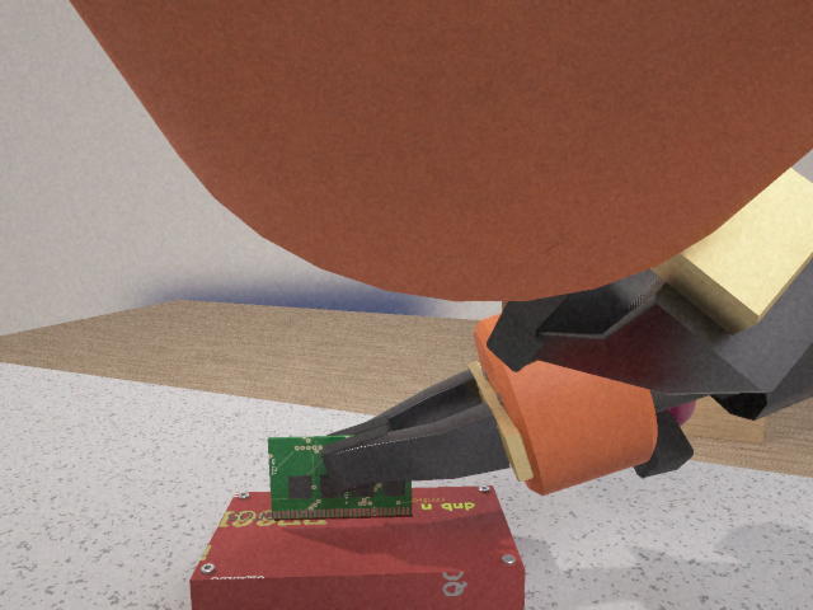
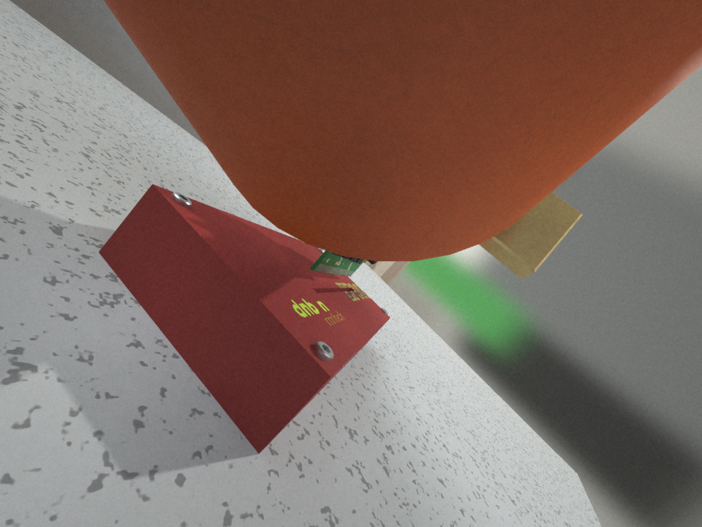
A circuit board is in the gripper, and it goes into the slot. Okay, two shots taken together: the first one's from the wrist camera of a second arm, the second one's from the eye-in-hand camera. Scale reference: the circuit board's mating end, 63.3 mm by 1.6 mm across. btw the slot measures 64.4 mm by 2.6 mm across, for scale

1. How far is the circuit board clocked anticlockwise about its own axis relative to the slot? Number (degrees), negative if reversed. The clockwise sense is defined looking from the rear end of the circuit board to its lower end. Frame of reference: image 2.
0.0
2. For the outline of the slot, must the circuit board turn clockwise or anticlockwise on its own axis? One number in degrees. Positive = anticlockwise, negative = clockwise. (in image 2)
0.0
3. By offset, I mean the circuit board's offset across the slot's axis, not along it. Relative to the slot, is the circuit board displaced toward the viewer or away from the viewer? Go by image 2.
Away from the viewer
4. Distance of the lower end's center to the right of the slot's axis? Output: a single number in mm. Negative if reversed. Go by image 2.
-6.6
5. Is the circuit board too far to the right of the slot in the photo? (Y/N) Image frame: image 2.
N
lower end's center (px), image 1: (342,516)
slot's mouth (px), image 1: (344,517)
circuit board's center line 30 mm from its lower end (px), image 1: (340,453)
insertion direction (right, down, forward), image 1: [0.01, 0.99, 0.17]
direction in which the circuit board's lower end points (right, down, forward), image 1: [0.01, 0.99, 0.17]
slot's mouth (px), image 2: (337,289)
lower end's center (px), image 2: (334,273)
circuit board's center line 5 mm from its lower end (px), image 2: (341,265)
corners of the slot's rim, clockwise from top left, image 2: (312,288), (351,287), (354,290), (317,293)
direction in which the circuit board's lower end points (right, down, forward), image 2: [-0.67, 0.74, 0.09]
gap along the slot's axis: 4.5 mm
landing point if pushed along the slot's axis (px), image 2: (328,280)
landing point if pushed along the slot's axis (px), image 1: (342,525)
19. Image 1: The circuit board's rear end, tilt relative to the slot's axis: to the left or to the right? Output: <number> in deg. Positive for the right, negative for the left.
-0.2
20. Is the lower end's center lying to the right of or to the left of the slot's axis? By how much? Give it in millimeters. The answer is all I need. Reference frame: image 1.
left, 0.7 mm
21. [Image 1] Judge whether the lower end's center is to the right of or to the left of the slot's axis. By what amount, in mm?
left, 0.7 mm
